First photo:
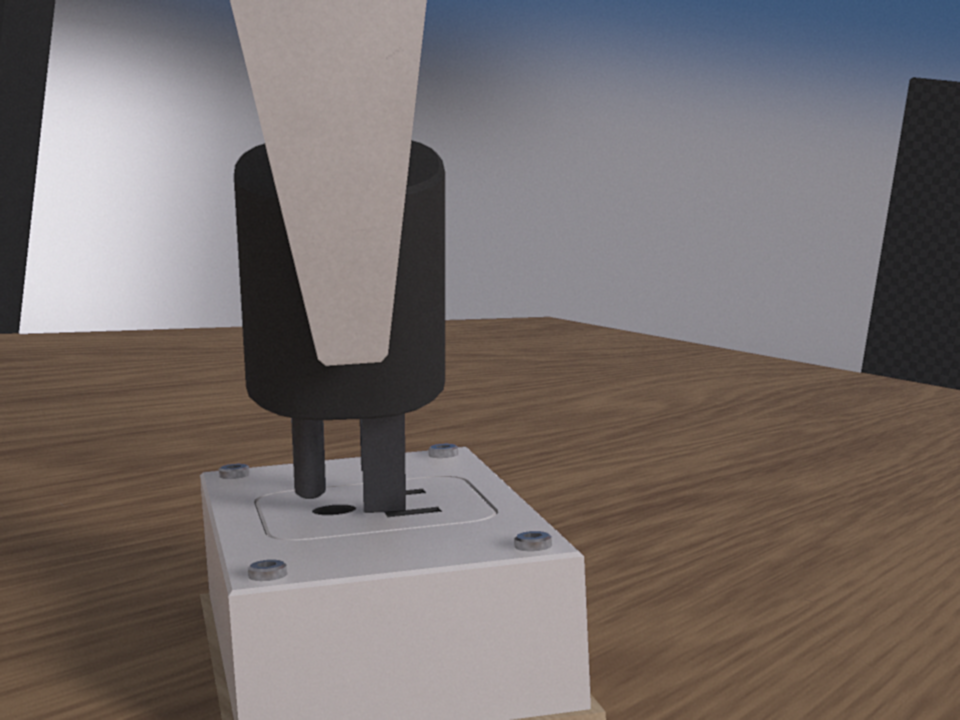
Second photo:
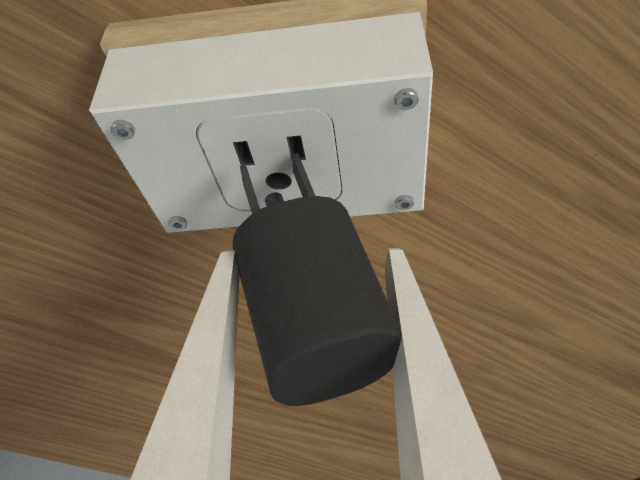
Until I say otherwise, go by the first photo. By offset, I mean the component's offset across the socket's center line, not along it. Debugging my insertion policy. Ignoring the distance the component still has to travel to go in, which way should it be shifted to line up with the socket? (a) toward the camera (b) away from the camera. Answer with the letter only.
a
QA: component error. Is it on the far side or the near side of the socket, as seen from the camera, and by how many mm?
Far side, 0.9 mm
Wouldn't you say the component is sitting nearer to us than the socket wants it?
No
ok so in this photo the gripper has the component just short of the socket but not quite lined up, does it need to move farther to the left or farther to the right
farther to the right
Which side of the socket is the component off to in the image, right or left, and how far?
Left, 3.4 mm
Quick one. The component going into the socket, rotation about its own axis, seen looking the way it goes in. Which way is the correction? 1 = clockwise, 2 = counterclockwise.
2
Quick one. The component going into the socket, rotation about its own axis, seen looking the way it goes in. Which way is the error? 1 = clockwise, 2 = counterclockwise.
1
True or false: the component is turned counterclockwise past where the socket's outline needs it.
False
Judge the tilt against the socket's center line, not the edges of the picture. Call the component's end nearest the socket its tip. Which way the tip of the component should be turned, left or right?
It should be turned to the right.
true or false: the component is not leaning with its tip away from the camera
false
